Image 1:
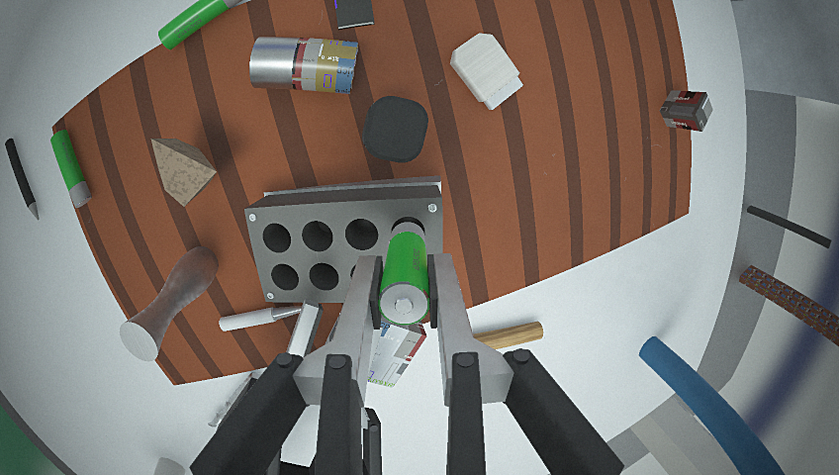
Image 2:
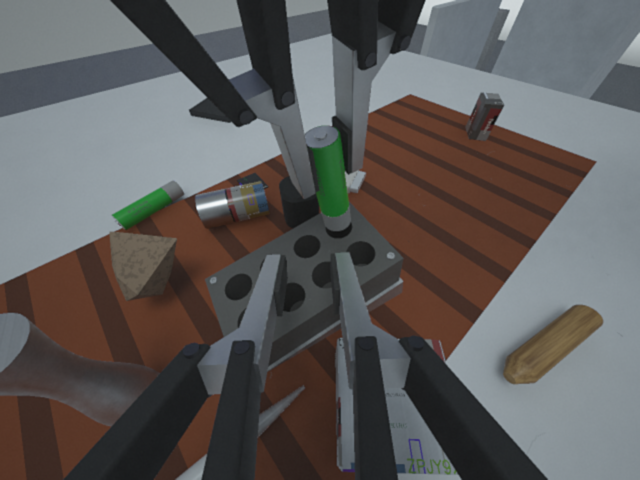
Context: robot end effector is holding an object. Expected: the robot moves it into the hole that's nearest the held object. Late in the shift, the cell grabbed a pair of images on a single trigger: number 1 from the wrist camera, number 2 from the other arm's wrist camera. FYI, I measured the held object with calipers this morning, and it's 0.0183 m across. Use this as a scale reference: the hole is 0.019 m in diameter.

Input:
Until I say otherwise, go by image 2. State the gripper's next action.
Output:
It's lined up and straight, so guide it straight in.

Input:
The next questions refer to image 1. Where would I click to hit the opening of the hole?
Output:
(408, 232)

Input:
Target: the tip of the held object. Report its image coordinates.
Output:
(407, 238)

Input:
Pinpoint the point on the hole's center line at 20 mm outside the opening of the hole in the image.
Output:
(407, 246)

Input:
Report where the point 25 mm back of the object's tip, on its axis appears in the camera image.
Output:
(406, 257)

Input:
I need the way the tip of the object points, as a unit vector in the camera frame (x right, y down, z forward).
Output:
[-0.01, -0.35, 0.94]

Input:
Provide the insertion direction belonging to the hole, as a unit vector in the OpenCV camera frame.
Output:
[-0.02, -0.36, 0.93]

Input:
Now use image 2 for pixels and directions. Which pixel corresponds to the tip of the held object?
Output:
(337, 220)

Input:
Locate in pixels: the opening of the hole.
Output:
(338, 227)

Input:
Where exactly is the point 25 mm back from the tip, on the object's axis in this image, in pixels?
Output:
(332, 195)

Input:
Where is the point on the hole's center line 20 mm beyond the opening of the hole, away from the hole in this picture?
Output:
(335, 209)

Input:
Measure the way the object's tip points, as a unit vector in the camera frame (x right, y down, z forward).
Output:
[0.18, 0.55, 0.82]

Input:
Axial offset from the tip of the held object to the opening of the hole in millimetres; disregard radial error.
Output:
8 mm

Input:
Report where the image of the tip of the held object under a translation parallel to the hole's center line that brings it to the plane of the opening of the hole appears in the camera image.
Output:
(338, 227)

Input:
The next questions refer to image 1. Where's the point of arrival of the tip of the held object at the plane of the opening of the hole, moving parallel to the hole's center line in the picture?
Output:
(408, 232)
